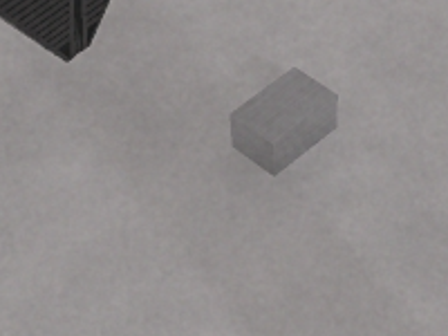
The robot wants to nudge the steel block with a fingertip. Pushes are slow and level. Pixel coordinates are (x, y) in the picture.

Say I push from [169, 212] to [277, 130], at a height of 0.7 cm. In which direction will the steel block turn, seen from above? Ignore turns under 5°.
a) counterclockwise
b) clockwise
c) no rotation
c
